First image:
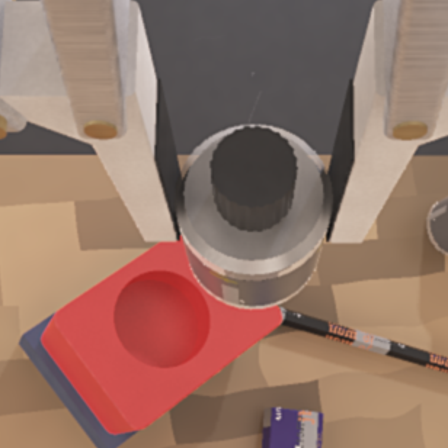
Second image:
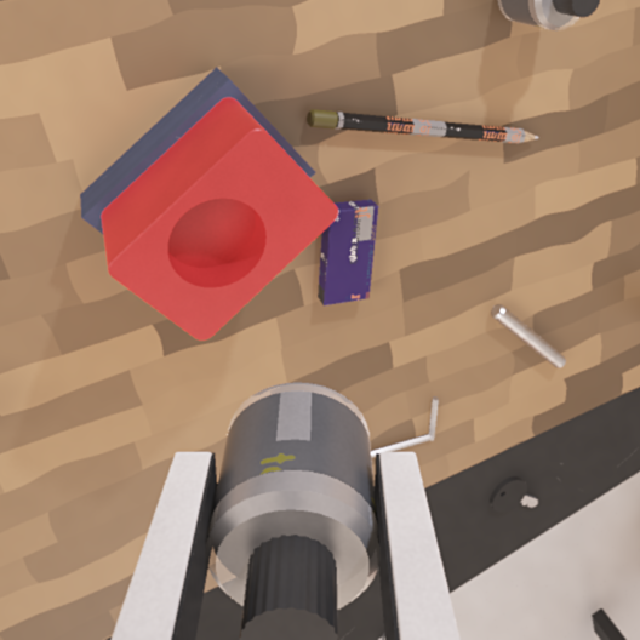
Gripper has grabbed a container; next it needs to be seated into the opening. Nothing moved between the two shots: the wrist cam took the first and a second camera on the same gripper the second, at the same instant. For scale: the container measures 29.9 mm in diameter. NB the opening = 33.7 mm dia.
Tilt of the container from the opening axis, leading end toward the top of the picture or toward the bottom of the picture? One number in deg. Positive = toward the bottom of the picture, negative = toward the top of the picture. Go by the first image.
2
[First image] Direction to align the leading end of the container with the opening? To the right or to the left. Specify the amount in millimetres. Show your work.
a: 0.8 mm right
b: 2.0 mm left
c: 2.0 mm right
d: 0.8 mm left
Leading end at x=253, y=247, opening at x=163, y=318
Gap along the axis ≈ 88.9 mm
Pushed straight in, it lands at x=157, y=318
Its miss has a component of 5.7 px to the left
Scale that way ≈ 2.89 px/mm
Offset = 5.7 / 2.89 = 2.0 mm
=> c
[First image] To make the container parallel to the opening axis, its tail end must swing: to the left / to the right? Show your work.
Leading end at x=253, y=247
30 mm back along its center line: x=253, y=195
If it were straight, that would be at x=310, y=204
The difference has a component of 53.3 px to the left
At about 4.95 px/mm, that's 53.3 / 4.95 = 10.8 mm
Its tail end leans asin(10.8 / 30) = 21° that way, so its leading end points to the right
=> Right
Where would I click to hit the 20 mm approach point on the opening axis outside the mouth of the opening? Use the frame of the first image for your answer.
x=179, y=307
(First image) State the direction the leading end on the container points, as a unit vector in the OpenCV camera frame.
[0.03, 0.17, 0.99]
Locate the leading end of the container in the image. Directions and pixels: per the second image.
x=298, y=433
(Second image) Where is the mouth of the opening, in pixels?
x=218, y=244
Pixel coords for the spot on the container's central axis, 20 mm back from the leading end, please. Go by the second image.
x=295, y=513
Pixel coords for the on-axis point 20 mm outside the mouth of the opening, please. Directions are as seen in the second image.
x=232, y=273
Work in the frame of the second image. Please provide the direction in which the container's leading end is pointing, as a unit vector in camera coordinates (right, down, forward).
[0.00, -0.35, 0.94]
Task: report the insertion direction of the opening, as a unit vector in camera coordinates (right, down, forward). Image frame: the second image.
[-0.36, -0.35, 0.86]
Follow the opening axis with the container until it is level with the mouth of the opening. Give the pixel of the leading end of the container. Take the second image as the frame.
x=212, y=245
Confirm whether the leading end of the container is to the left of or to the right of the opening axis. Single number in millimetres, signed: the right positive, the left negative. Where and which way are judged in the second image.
-1.9
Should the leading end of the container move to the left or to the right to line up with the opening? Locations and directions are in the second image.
Right
